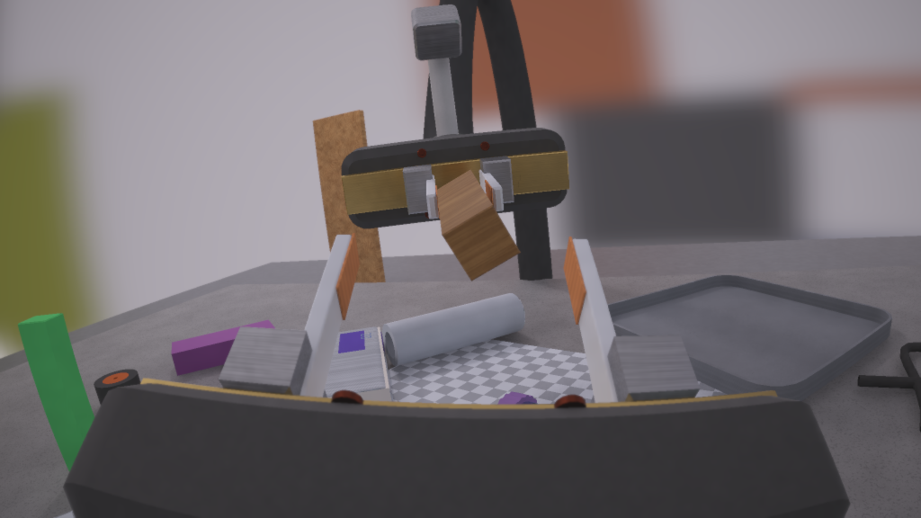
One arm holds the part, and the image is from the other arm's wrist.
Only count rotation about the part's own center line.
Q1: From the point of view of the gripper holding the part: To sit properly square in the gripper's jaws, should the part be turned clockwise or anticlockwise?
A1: anticlockwise
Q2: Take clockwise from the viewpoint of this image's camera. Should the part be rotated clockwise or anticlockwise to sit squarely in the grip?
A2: clockwise
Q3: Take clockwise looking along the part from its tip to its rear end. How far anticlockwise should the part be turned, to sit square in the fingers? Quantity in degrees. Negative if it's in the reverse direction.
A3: -25
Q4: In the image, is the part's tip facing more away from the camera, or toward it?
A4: toward
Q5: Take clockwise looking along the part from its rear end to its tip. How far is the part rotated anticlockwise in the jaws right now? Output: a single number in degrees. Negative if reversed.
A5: -25
